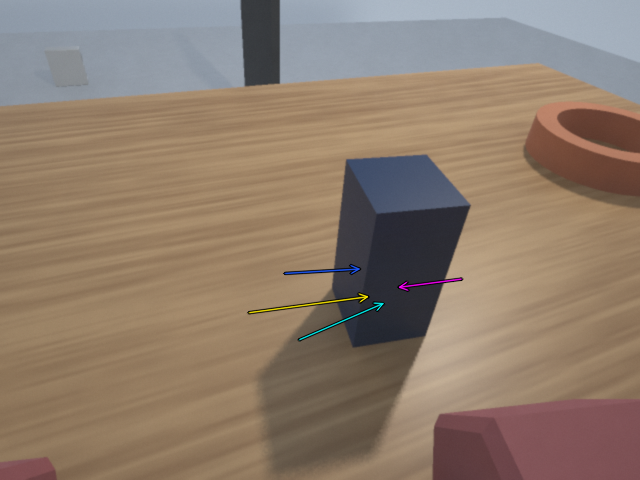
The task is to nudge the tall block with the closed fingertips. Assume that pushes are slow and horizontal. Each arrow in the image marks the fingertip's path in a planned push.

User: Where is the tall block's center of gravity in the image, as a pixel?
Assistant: [388, 253]
